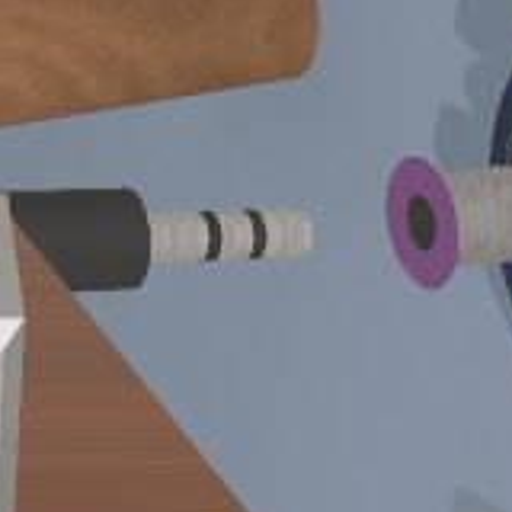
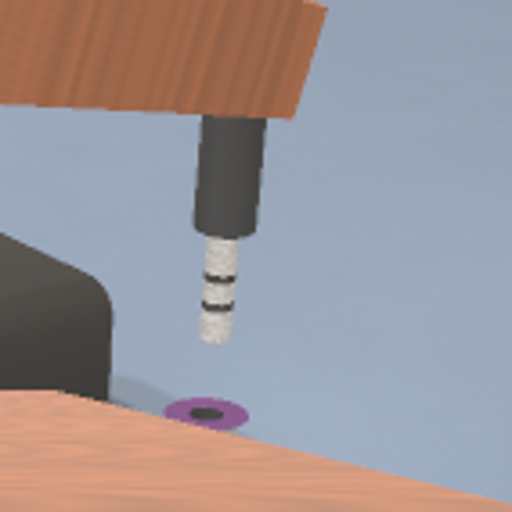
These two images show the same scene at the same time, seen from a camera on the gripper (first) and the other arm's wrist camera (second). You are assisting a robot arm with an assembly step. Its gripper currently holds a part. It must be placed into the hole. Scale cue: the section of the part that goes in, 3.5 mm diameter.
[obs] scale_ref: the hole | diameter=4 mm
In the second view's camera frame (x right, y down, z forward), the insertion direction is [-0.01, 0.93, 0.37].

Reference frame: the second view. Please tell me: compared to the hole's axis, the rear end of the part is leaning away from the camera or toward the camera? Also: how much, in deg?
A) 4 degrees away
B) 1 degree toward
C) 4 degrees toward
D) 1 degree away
C
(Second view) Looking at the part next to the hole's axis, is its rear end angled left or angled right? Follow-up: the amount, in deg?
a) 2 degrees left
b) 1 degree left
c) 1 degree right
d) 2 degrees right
d
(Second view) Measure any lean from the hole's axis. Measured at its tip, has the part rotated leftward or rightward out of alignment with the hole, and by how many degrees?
Leftward, 2°
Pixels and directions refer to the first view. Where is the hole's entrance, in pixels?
(421, 222)
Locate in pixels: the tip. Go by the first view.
(306, 232)
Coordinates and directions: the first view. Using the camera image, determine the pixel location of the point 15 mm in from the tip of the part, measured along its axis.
(116, 239)
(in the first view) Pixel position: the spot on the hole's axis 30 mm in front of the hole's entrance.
(38, 263)
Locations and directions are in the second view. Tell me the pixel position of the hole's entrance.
(206, 414)
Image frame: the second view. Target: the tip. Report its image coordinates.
(214, 340)
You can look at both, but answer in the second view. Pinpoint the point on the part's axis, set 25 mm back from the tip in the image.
(232, 134)
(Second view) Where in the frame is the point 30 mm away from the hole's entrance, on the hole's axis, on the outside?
(219, 164)
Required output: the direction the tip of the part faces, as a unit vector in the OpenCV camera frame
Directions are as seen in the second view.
[-0.03, 0.90, 0.44]
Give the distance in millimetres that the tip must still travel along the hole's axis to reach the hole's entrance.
9 mm
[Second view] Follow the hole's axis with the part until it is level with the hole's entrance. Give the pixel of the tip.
(210, 413)
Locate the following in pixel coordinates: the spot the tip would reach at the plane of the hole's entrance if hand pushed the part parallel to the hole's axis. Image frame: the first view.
(417, 220)
